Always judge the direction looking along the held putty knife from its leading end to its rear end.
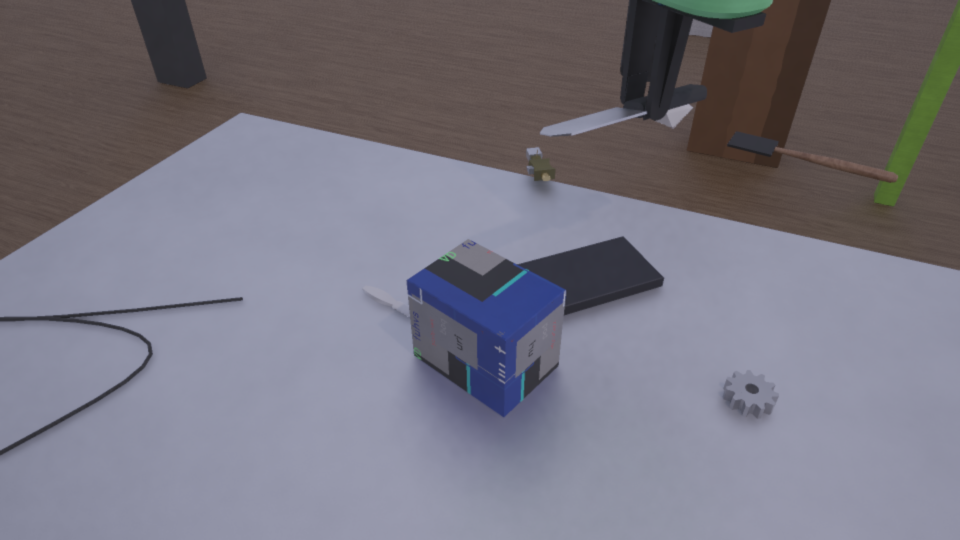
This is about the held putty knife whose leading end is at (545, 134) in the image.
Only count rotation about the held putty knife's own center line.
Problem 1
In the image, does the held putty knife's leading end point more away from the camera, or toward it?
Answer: toward
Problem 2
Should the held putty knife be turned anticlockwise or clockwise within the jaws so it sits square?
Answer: clockwise
